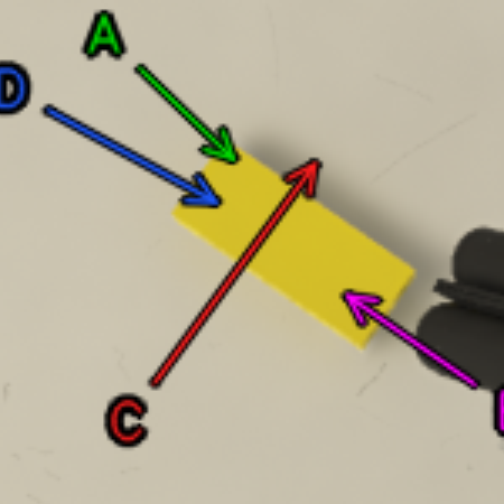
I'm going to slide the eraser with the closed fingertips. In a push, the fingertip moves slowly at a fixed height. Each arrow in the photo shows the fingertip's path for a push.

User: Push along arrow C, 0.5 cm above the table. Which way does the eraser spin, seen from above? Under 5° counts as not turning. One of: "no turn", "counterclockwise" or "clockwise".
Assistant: clockwise
